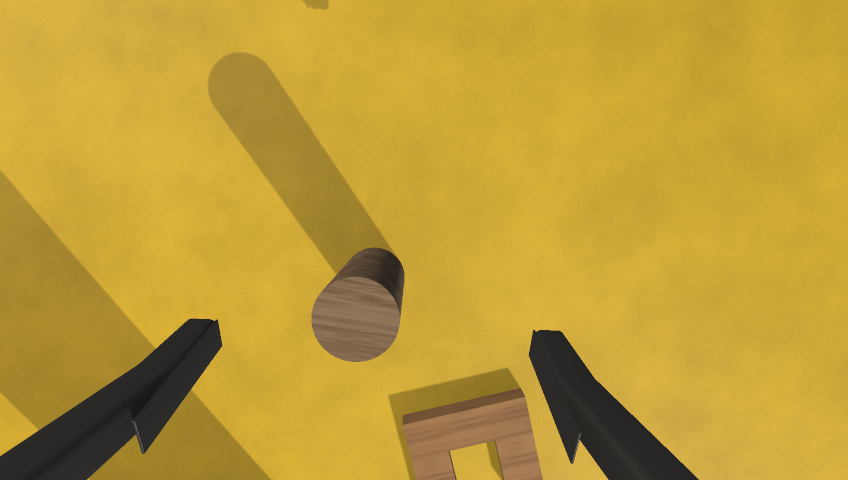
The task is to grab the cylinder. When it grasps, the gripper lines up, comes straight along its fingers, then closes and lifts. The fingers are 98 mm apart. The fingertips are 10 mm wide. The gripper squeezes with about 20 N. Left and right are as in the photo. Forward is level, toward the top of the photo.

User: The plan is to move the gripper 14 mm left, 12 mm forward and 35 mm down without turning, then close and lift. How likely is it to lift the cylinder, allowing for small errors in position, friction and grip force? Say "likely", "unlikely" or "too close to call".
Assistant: too close to call

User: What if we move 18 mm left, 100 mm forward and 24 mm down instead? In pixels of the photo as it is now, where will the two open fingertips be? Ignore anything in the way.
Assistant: (182, 25) and (469, 40)

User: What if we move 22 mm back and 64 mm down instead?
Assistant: (287, 328) and (491, 335)

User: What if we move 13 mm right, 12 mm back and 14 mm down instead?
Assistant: (278, 350) and (553, 359)

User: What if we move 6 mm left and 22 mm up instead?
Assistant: (155, 363) and (532, 374)

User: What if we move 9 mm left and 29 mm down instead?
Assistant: (232, 306) and (487, 314)

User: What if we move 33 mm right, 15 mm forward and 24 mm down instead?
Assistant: (339, 270) and (600, 279)

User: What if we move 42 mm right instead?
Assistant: (355, 331) and (660, 341)

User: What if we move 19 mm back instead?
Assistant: (222, 390) and (527, 398)
